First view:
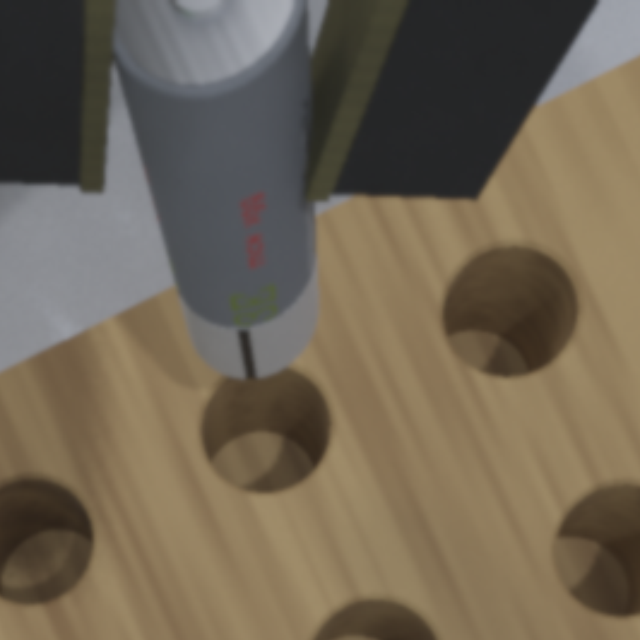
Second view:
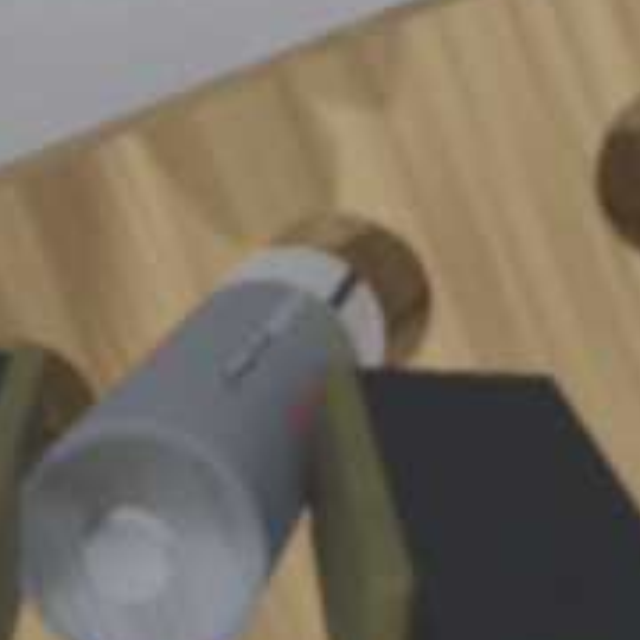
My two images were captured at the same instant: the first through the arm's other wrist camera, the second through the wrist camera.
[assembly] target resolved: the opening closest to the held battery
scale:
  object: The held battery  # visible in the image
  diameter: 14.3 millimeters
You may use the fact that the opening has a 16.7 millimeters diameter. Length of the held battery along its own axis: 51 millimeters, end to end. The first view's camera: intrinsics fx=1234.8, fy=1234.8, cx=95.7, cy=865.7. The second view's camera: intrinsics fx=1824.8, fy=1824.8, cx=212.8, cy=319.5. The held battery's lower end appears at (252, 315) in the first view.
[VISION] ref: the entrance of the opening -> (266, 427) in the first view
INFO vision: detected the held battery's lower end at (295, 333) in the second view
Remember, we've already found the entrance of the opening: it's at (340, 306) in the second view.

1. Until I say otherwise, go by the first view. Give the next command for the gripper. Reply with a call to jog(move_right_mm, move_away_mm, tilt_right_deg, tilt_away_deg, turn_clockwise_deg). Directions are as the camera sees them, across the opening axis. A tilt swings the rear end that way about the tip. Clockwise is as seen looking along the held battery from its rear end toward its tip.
jog(2.6, -3.3, 5, 0, 0)
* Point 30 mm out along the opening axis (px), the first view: (276, 324)
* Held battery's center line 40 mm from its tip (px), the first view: (217, 83)
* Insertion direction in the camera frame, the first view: [0.10, 0.01, 0.99]
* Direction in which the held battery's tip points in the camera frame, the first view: [0.19, 0.01, 0.98]
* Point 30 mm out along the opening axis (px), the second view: (318, 396)
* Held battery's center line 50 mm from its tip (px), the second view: (134, 551)
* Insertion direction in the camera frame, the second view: [0.13, -0.24, 0.96]
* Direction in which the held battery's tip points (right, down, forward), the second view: [0.22, -0.23, 0.95]
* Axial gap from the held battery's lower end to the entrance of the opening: 24.6 mm
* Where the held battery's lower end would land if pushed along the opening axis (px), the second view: (317, 268)
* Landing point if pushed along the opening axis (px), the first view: (247, 400)
